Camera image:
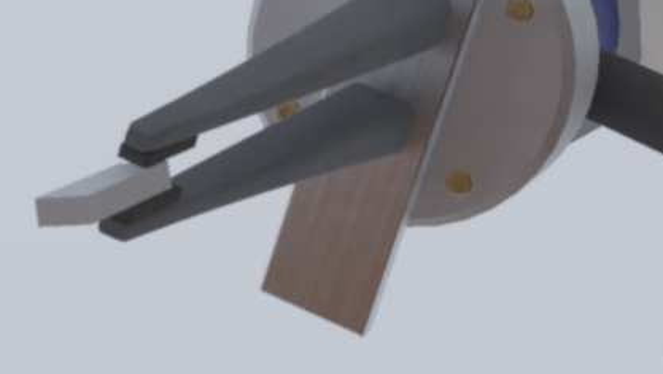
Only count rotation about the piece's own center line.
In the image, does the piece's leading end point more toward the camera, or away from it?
Toward
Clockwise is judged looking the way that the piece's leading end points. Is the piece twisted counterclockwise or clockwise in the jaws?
Clockwise
